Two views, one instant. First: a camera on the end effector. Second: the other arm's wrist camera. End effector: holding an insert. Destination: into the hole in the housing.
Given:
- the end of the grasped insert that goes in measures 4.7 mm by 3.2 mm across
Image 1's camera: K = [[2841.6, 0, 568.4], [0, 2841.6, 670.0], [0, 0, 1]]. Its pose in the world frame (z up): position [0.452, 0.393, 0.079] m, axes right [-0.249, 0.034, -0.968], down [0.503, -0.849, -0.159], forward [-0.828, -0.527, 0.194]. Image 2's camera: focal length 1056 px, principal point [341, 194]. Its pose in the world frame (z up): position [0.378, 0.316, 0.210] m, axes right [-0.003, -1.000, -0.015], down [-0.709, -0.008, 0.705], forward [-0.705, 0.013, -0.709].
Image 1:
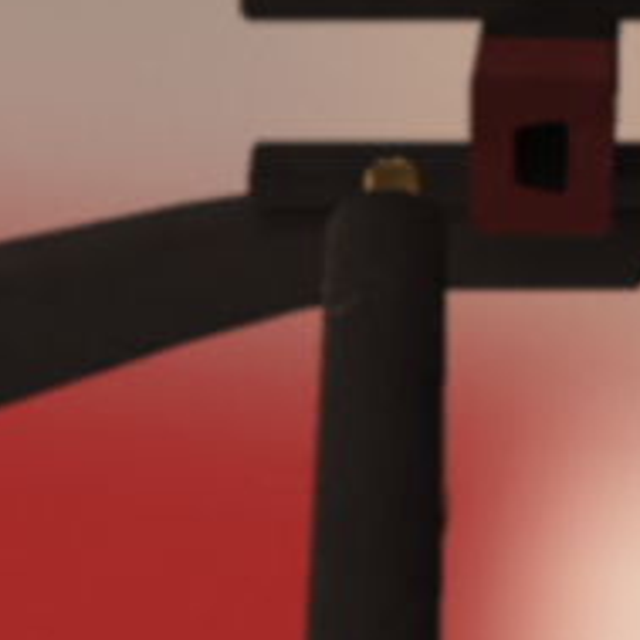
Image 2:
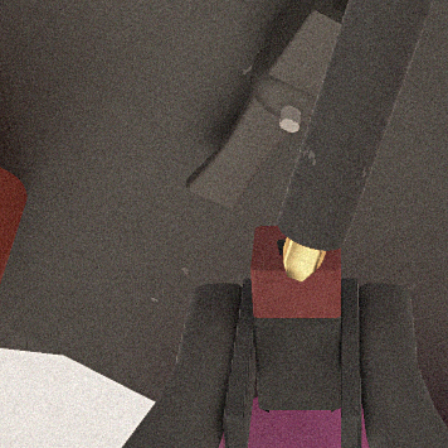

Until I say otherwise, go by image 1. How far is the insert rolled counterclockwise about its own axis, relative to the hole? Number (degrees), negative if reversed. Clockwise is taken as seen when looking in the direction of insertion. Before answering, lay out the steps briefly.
Across its tip, its midline runs from [377, 171] to [402, 174]
Matched to the hole, that would run from [377, 173] to [402, 173]
So it's rolled about 9° clockwise
So: -9
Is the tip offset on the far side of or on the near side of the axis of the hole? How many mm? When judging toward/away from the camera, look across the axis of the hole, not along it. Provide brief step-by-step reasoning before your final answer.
Image 1: tip at [390, 173], hole at [540, 156]
Image 2: tip at [295, 275], hole at [297, 247]
Let g be the gap along the axis, d the offset away from image 1's camera, and s the offset to the right in image 1
s ≈ -9.4 mm
In image 1 it looks 2.3 mm out along the axis: 0.37 g + 0.93 d + 0.06 s = 2.3
In image 2 it looks -3.2 mm out along the axis: 0.81 g - 0.13 d + 0.57 s = -3.2
Solving: g = 3.0 mm, d = 1.9 mm
So: Far side, 1.9 mm
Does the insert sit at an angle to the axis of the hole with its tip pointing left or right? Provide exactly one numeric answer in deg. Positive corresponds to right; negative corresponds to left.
-6
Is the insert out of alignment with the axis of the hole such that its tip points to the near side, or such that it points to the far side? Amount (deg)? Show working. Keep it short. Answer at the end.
If it were straight, the insert would be seen about 23° from end-on
It's seen about 39° from end-on
Its rear end leans 39 - 23 = 16° to the far side, so its tip points to the near side
So: Near side, 16°
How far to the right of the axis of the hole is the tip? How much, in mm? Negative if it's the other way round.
-9.4
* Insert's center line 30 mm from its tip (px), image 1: [377, 507]
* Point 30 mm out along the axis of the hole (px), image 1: [515, 355]
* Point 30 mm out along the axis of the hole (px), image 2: [290, 20]
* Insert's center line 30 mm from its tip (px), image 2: [378, 37]
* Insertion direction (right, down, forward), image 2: [0.00, 0.84, 0.54]
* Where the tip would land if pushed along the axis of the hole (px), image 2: [296, 295]
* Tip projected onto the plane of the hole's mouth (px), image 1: [394, 156]
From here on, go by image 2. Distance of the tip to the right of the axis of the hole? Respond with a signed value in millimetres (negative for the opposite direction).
-0.2
